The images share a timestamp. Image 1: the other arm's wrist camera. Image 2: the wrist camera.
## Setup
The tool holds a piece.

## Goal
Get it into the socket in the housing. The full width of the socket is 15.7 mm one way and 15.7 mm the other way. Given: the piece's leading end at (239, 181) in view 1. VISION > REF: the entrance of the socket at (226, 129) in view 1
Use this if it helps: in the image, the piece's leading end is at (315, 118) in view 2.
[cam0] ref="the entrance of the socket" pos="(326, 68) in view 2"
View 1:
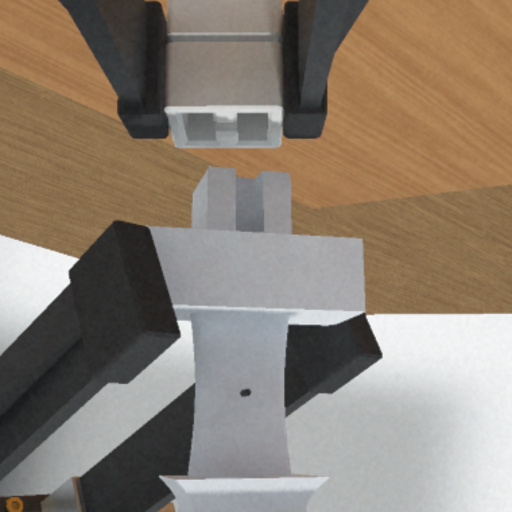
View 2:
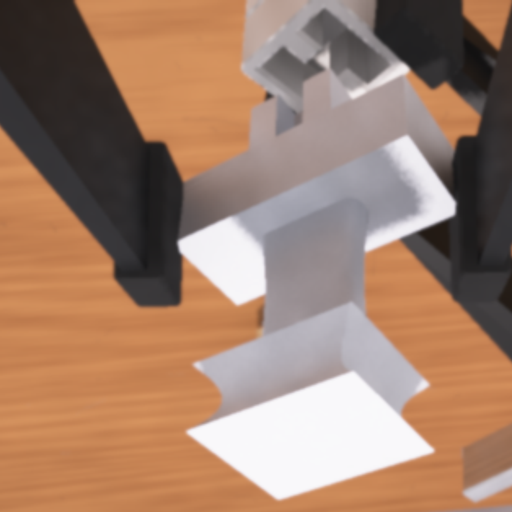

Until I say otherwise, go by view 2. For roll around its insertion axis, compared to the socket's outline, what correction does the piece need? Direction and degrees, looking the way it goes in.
Counterclockwise 15°
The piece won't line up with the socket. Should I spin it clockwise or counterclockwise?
Spin it 15° counterclockwise.
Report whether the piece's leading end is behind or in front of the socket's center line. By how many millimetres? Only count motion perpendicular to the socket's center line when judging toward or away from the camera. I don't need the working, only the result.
2.0 mm behind
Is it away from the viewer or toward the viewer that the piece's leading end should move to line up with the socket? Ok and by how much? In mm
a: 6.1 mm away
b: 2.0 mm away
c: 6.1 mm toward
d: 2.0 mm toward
d
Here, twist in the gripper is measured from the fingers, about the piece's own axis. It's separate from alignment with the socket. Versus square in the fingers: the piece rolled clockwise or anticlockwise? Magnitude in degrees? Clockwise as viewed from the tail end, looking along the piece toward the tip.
30° anticlockwise
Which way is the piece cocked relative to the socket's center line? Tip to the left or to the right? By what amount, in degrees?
0°
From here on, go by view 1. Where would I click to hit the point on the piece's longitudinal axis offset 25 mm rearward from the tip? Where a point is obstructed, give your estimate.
(239, 316)
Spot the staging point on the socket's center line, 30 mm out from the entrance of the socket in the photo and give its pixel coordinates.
(224, 288)
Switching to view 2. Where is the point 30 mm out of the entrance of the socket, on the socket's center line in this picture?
(325, 194)
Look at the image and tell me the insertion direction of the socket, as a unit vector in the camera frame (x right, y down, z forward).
[0.00, -0.82, 0.57]
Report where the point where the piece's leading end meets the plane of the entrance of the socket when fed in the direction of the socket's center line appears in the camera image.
(316, 78)
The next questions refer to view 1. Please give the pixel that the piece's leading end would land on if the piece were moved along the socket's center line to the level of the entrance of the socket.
(240, 129)
